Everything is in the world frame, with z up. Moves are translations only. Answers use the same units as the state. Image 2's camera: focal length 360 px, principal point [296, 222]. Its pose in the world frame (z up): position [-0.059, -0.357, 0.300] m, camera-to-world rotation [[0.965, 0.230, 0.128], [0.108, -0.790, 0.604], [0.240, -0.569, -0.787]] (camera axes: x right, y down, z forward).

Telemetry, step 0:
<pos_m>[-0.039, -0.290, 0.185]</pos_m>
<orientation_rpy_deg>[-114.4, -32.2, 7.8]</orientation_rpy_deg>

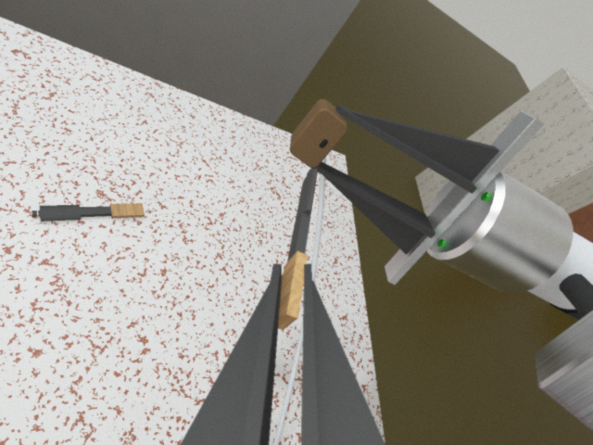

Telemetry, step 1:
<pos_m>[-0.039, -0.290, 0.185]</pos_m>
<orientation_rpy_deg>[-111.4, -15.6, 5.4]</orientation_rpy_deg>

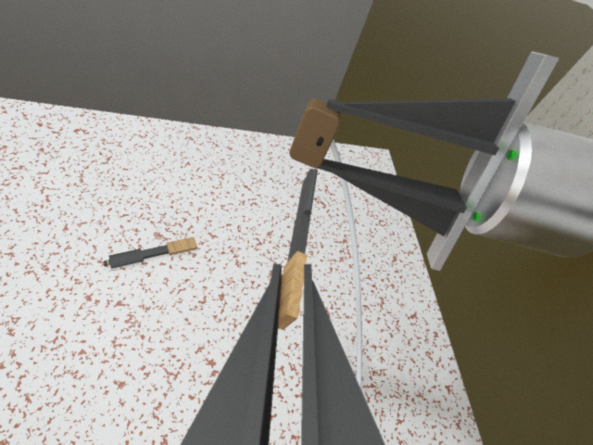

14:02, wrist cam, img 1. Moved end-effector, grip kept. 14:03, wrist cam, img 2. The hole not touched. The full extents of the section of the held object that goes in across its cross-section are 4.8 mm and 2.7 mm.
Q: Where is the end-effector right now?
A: [-0.039, -0.290, 0.185]
